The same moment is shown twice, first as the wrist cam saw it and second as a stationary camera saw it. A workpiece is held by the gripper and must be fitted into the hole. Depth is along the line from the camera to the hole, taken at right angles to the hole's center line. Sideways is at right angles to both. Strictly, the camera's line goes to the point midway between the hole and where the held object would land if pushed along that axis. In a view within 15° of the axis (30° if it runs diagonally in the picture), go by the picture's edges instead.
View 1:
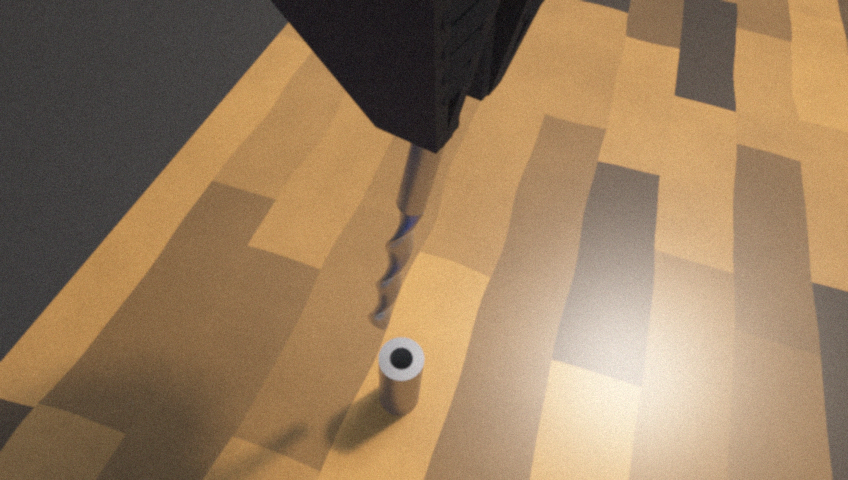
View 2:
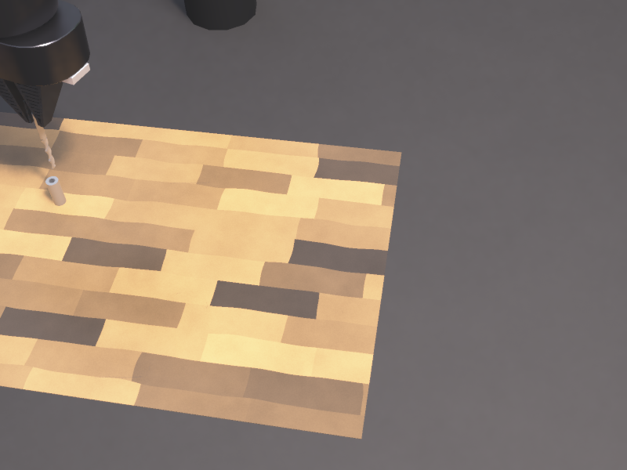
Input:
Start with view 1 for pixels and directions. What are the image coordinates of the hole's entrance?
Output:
(401, 358)
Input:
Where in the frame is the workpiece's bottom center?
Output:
(377, 322)
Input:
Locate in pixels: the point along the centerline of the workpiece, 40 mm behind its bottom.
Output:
(415, 188)
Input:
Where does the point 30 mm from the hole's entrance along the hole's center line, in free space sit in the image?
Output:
(405, 289)
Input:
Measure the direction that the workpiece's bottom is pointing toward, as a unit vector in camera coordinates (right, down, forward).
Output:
[-0.21, 0.61, 0.76]
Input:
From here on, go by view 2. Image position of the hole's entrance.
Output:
(51, 180)
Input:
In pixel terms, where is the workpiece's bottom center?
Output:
(53, 166)
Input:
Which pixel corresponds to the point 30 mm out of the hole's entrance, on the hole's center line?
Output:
(40, 153)
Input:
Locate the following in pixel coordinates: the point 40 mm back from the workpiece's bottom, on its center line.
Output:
(42, 134)
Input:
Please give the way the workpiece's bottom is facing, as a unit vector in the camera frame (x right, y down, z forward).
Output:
[-0.07, 0.52, 0.85]
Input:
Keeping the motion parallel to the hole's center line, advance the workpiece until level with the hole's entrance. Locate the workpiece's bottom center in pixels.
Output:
(56, 175)
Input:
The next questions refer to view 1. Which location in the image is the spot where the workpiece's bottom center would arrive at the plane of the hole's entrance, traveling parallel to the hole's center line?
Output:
(377, 342)
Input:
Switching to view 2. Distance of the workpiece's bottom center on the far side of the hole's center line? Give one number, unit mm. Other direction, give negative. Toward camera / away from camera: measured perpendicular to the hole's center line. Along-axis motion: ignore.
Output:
4
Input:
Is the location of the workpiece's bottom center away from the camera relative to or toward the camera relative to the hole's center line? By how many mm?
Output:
Away, 4 mm
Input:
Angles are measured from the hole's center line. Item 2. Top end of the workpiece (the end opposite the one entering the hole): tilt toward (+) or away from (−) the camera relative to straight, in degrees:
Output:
9°
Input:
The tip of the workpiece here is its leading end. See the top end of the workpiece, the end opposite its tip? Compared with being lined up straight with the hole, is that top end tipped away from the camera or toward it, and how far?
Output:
Toward the camera, 9 degrees.
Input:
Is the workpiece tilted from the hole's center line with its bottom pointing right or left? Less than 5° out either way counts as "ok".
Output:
ok
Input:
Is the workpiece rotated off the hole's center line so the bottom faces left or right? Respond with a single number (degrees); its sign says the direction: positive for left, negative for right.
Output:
1
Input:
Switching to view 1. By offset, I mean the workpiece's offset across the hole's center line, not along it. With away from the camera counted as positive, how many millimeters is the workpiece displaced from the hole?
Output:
4 mm
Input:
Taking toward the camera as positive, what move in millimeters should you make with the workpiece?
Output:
4 mm
